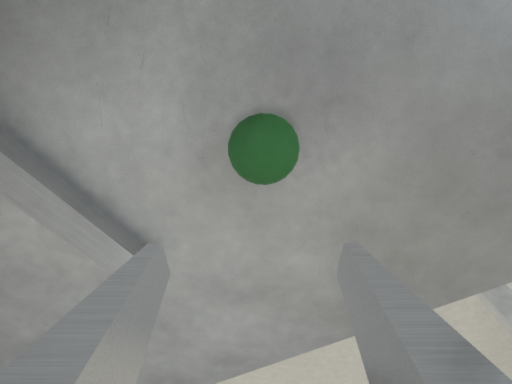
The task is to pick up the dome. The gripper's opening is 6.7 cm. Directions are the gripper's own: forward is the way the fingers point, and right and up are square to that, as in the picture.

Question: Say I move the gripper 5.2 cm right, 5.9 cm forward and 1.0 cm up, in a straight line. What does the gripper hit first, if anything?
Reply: The dome
